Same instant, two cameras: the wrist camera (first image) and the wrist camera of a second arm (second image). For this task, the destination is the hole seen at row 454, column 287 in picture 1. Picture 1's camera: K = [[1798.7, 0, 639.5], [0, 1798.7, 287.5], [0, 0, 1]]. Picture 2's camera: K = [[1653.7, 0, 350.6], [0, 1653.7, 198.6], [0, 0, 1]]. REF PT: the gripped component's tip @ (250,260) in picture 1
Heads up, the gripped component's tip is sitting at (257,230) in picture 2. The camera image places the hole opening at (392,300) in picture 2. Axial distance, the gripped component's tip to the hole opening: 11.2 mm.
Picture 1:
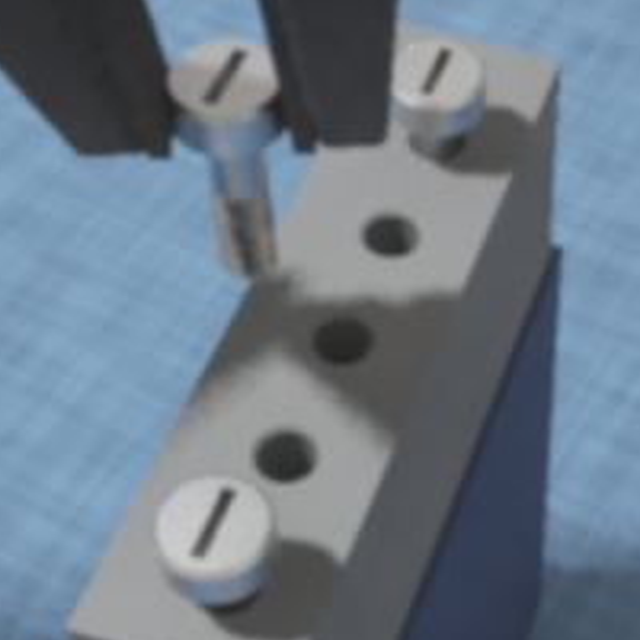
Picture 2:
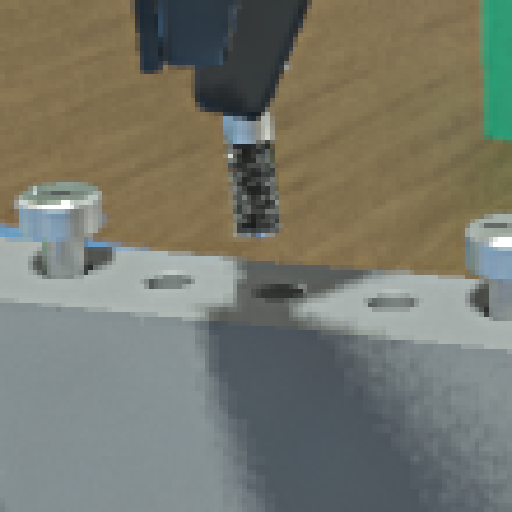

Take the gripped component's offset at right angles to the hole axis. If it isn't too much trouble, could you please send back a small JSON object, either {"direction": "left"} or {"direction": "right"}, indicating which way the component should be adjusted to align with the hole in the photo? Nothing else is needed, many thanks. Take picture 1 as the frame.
{"direction": "right"}

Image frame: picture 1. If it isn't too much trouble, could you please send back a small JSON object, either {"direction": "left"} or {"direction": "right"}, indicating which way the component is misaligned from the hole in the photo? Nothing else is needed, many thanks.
{"direction": "left"}

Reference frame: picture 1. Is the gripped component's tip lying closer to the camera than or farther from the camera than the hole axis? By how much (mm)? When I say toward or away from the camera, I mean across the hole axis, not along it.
Farther, 17 mm

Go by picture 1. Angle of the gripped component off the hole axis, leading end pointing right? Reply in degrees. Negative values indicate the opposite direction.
0

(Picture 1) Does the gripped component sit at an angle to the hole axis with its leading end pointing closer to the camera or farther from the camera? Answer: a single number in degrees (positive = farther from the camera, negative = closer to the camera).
-2

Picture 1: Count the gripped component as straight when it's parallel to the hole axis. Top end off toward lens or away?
away

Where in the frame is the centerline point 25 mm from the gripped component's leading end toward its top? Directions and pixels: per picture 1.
(225,79)

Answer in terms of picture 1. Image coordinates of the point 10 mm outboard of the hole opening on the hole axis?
(279,397)

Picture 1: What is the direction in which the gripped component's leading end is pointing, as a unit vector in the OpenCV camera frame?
[-0.07, 0.66, 0.75]

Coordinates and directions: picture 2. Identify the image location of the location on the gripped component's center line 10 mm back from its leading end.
(250,153)

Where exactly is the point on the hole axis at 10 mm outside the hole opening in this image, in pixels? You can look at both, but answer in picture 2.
(390,226)

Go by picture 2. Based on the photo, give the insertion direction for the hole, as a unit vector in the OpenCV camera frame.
[0.03, 0.95, 0.30]

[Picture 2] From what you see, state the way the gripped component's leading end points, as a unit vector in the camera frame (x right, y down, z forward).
[0.07, 0.95, 0.30]

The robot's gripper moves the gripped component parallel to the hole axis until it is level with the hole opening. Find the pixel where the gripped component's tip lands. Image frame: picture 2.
(262,314)

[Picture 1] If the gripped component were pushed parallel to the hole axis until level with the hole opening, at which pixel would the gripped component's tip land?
(260,327)
